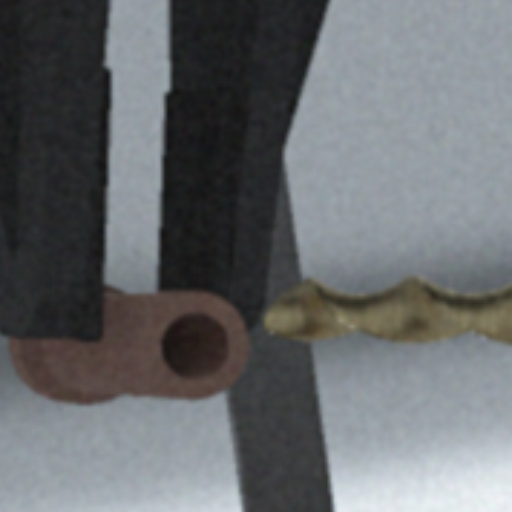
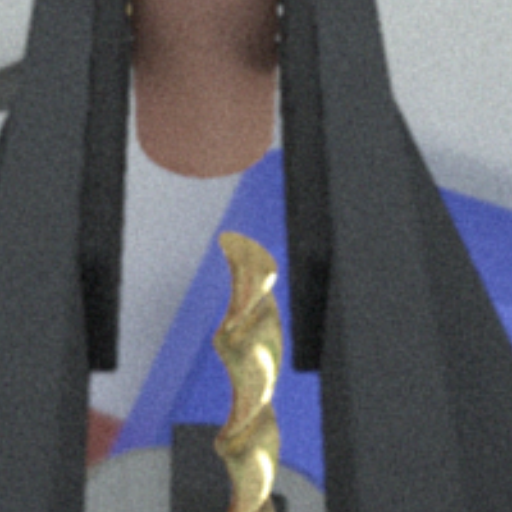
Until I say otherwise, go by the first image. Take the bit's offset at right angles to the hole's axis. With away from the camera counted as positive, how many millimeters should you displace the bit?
-4 mm

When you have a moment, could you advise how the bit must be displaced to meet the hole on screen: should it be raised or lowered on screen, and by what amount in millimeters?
Lowered, 4 mm

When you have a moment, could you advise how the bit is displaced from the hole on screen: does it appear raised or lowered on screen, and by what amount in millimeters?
Raised, 4 mm

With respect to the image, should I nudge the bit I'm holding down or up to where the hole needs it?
down
